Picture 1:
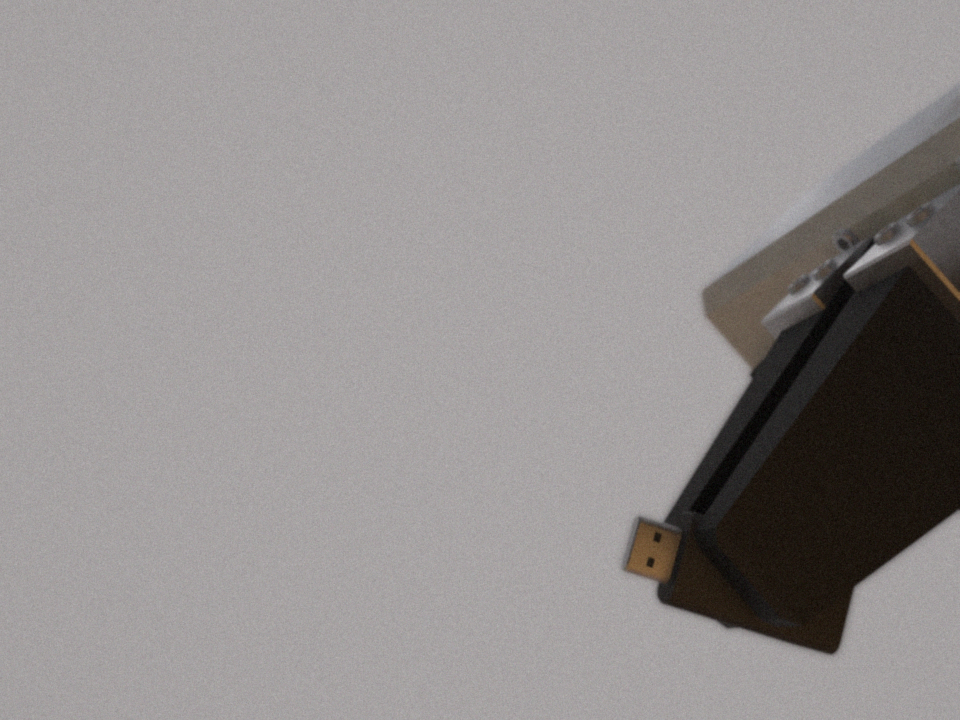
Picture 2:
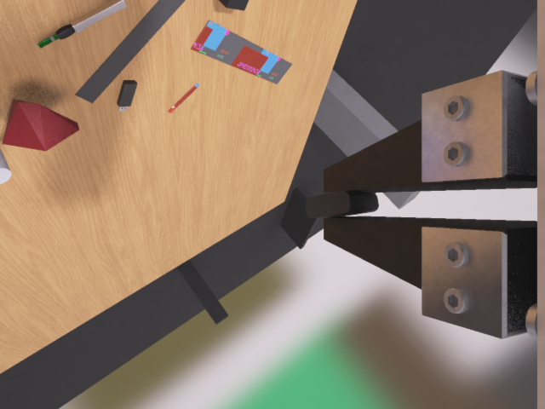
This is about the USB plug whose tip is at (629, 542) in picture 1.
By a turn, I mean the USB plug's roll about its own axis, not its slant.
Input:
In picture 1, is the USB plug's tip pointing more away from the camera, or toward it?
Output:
Toward
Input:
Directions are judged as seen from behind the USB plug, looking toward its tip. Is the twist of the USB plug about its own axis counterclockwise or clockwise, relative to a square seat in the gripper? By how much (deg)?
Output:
Counterclockwise, 9°
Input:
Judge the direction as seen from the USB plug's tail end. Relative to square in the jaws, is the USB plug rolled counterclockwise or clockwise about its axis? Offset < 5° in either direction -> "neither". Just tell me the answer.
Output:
Counterclockwise
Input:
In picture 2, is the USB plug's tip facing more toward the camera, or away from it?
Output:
Away
